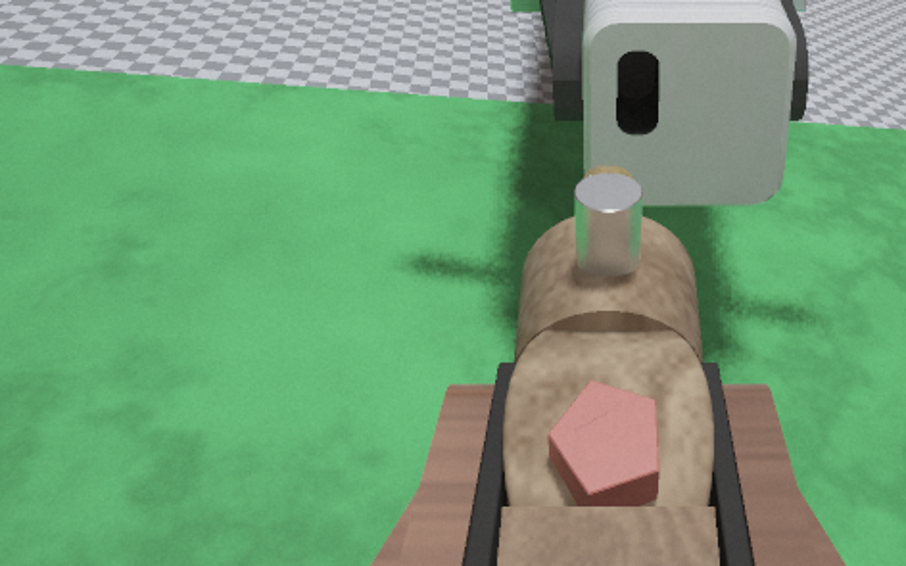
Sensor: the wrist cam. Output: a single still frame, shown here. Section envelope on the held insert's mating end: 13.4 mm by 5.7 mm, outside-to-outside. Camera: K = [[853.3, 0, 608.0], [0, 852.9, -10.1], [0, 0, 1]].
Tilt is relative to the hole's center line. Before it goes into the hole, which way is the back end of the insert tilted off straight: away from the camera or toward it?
The back end is tilted 11.0° away from the camera.
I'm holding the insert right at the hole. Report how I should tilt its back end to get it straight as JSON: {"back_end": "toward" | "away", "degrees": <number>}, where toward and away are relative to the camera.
{"back_end": "toward", "degrees": 11.0}
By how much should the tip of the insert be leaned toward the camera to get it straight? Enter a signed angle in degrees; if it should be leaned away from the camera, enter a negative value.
-11.0°
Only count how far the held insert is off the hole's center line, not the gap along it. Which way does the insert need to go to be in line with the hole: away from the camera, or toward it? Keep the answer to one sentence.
It needs to go away from the camera.
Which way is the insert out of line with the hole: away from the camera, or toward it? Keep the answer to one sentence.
It is out of line toward the camera.
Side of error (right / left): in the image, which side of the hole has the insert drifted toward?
Left
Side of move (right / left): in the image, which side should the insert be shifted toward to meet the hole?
Right
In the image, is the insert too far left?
Yes
